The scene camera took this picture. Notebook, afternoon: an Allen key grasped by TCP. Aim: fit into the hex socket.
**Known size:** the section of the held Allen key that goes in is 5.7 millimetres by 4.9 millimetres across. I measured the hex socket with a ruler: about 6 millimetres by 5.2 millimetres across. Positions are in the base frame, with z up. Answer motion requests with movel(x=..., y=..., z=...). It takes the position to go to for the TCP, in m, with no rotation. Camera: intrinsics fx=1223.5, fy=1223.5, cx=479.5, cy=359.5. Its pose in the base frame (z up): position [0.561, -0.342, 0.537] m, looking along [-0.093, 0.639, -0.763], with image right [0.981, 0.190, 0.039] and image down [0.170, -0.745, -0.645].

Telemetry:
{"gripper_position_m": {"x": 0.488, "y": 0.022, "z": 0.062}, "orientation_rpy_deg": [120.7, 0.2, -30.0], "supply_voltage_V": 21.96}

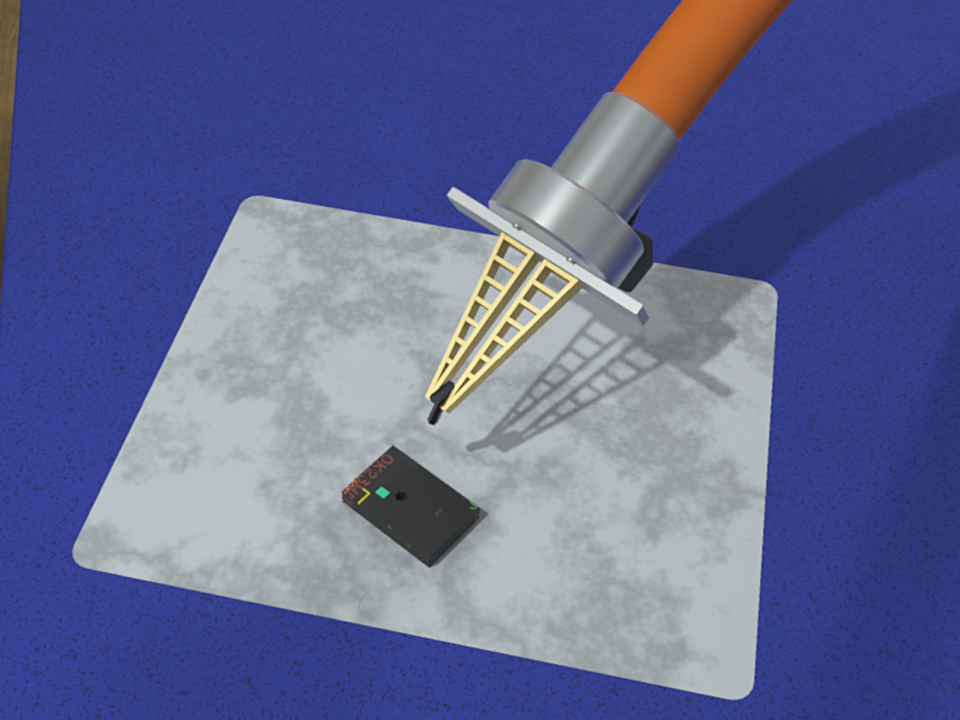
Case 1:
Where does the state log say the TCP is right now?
{"x": 0.488, "y": 0.022, "z": 0.062}
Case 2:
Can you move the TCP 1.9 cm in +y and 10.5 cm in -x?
movel(x=0.383, y=0.041, z=0.062)
